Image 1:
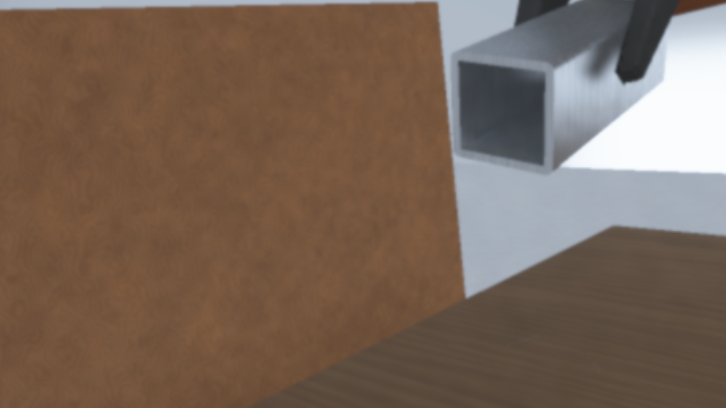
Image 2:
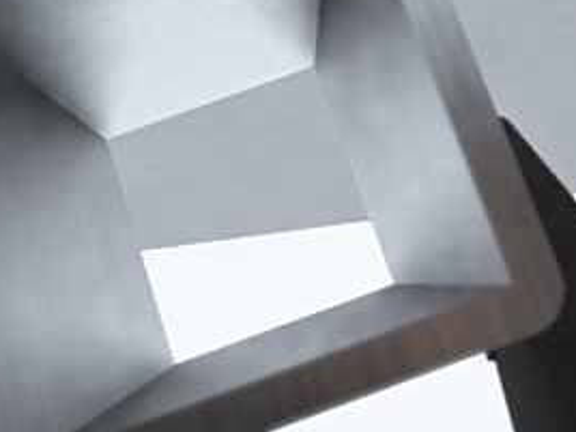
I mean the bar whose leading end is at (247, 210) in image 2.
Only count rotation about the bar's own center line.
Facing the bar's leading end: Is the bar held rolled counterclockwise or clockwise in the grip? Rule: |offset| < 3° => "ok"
clockwise

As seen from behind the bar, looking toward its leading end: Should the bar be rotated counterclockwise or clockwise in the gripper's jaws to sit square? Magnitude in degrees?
19° clockwise

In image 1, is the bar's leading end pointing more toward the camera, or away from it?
toward

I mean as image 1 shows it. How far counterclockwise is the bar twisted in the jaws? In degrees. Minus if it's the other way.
-19

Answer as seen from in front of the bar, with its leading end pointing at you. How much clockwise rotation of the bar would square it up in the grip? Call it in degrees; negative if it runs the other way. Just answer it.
-19
